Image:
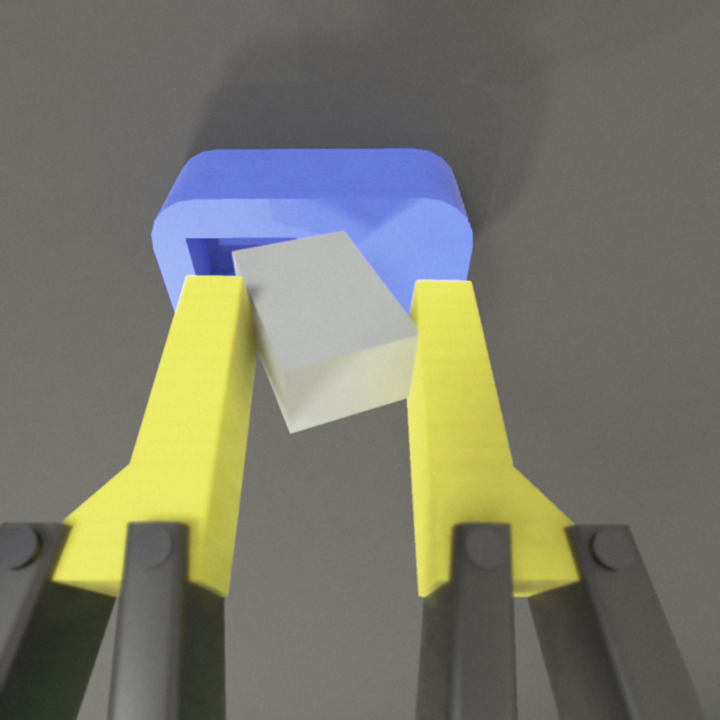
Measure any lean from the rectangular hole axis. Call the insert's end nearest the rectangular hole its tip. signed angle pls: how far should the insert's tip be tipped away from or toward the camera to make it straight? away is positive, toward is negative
-7°

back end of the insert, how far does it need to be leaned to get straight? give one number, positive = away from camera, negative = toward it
+7°

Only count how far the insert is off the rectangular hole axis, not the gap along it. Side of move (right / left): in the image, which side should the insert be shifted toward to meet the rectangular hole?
Left

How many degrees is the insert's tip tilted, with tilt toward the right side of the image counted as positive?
-21°

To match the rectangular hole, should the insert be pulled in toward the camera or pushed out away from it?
Pushed out

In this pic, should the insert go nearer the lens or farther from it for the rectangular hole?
Farther

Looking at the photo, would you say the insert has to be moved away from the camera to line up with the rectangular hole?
Yes

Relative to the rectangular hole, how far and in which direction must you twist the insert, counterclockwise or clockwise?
Twist it 2° counterclockwise.

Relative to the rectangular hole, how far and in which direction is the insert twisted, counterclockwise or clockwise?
It's twisted 2° clockwise.

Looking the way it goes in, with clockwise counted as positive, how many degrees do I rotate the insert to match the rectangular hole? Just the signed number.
-2
